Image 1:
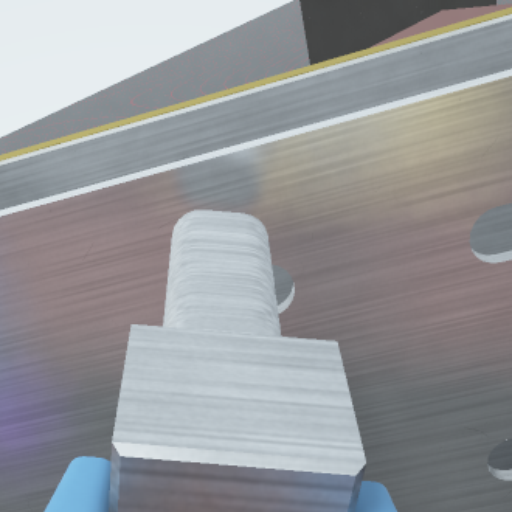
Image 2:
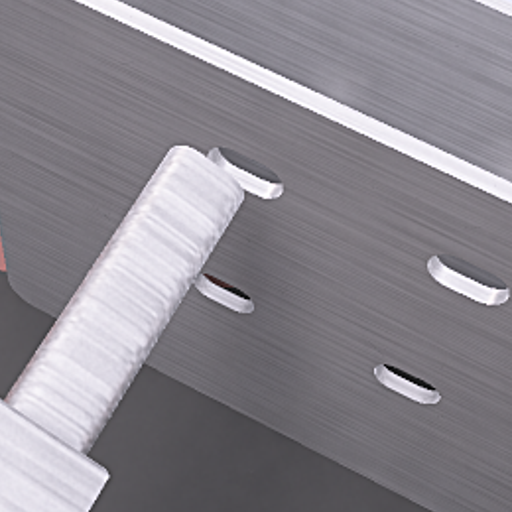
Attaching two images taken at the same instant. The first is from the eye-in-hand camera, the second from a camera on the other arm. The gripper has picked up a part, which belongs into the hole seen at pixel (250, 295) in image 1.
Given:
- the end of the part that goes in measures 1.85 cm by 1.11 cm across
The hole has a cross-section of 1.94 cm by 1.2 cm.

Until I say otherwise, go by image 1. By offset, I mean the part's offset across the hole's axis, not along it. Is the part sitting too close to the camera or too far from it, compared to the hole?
Too close

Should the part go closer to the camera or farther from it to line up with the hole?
Farther

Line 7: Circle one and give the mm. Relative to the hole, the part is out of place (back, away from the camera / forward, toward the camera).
Forward, toward the camera, 19.0 mm

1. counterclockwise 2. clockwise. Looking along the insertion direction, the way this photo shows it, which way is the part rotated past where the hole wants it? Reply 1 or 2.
2

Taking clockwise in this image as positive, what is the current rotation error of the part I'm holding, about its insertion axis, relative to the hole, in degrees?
+19°

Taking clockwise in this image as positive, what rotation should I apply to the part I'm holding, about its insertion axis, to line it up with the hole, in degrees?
-19°

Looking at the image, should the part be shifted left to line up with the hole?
No

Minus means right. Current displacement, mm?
5.8 mm
